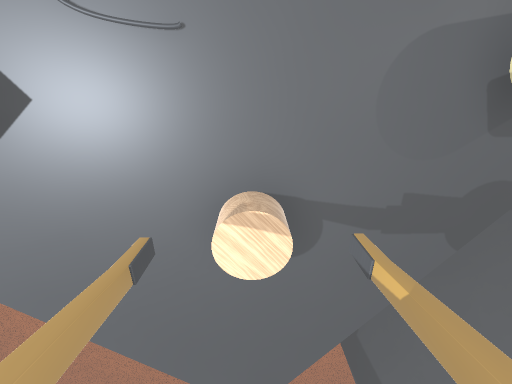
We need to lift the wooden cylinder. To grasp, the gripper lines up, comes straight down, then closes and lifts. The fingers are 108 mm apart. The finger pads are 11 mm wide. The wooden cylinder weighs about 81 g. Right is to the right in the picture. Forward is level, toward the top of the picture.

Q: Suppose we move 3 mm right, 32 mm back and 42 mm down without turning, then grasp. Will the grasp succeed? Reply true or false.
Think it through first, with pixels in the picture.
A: Open fingertips: (185, 249) and (325, 246)
Their height above the table: 46 mm
Way in: clear.
Between the pads: nothing. They close 5 mm short of it.
Answer: false

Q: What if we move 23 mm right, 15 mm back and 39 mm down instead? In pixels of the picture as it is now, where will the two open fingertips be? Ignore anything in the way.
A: (209, 231) and (355, 228)

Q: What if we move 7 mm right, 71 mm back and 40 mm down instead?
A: (195, 289) and (325, 286)

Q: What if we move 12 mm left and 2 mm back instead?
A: (131, 249) and (327, 245)

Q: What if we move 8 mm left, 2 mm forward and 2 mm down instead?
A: (140, 240) and (334, 237)

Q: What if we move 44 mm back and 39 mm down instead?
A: (183, 264) and (321, 262)

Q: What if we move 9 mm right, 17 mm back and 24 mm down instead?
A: (186, 246) and (344, 243)

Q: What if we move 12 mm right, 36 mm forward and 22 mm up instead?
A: (147, 201) and (414, 197)

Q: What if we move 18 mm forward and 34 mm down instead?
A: (170, 192) and (332, 189)
